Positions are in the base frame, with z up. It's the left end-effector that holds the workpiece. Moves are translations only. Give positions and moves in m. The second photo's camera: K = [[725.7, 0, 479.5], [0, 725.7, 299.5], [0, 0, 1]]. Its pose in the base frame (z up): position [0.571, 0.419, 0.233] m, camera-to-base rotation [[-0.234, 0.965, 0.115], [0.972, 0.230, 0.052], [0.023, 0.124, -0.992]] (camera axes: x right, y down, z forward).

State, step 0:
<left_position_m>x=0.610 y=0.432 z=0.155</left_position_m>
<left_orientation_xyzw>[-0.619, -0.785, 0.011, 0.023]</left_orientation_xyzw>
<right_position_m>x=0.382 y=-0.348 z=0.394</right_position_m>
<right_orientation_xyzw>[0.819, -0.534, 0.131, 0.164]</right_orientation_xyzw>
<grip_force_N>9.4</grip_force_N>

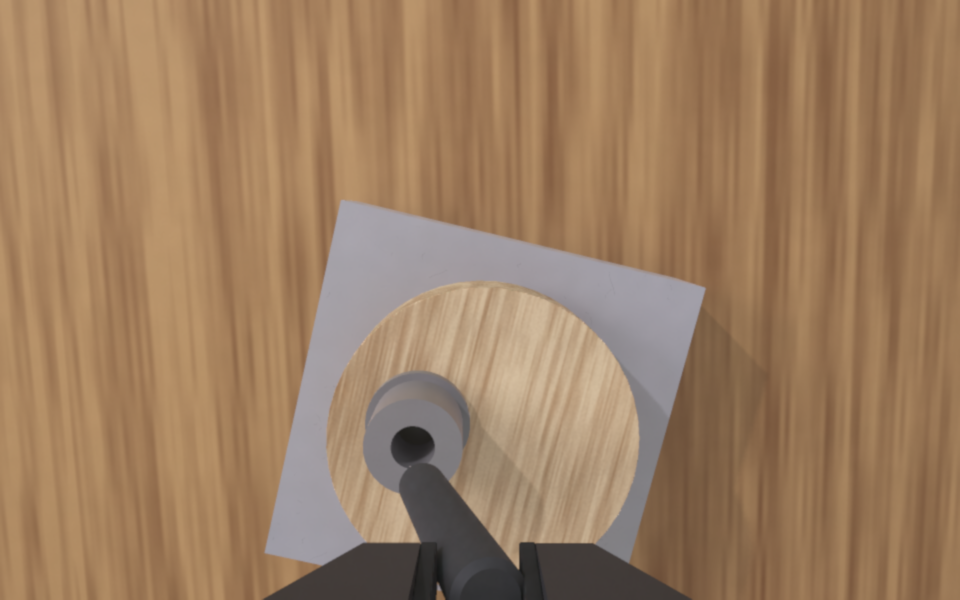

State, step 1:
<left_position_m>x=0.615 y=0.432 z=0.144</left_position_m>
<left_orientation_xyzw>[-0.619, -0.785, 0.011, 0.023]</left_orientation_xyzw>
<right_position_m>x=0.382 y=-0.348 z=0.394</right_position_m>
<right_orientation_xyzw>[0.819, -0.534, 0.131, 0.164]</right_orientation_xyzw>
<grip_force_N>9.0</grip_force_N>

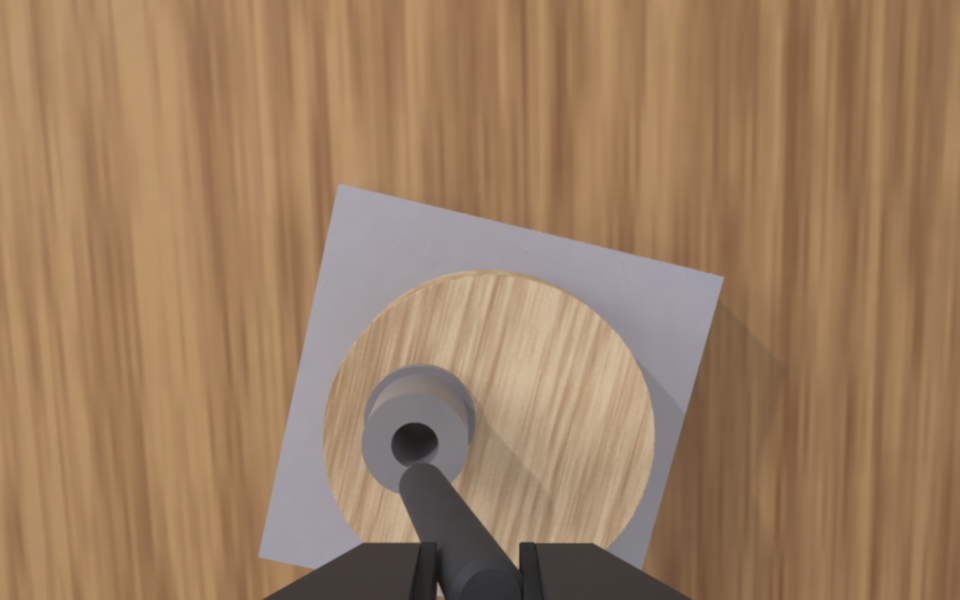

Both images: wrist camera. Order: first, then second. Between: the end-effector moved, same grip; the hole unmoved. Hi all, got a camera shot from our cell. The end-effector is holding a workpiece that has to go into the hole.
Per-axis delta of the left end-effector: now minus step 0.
x=0.005 y=0.000 z=-0.011
